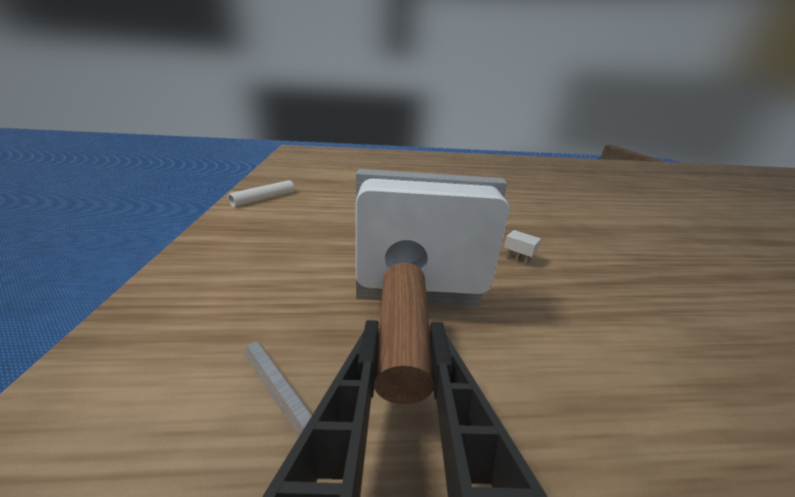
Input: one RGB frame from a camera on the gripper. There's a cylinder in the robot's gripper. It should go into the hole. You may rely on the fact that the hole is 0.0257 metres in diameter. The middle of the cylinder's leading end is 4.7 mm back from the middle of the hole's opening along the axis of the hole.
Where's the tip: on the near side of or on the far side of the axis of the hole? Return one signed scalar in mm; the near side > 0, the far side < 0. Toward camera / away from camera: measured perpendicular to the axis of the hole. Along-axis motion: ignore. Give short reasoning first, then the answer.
Tip at (404, 279), hole at (406, 259)
Gap along the axis ≈ 4.7 mm
Pushed straight in, it lands at (404, 275)
Its miss has a component of 16.1 px to the far side
Scale that way ≈ 1.41 px/mm
Offset = 16.1 / 1.41 = 11.4 mm
Answer: -11.4
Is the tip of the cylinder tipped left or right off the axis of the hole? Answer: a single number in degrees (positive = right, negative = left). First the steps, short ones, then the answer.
Tip at (404, 279)
50 mm back along its center line: (404, 343)
If it were straight, that would be at (404, 339)
The difference has a component of 0.7 px left
At about 2.13 px/mm, that's 0.7 / 2.13 = 0.3 mm
Its tail end leans asin(0.3 / 50) = 0° that way
Answer: 0
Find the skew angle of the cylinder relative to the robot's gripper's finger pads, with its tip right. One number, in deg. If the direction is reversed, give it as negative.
0
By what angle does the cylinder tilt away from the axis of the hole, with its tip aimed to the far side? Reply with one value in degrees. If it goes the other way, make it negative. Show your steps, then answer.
Tip at (404, 279)
50 mm back along its center line: (404, 343)
If it were straight, that would be at (404, 339)
The difference has a component of 4.5 px to the far side
At about 1.6 px/mm, that's 4.5 / 1.6 = 2.8 mm
Its tail end leans asin(2.8 / 50) = 3° that way, so its tip points to the near side
Answer: -3
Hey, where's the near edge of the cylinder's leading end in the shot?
(403, 262)
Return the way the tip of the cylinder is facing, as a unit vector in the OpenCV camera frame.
[0.02, -0.52, 0.85]
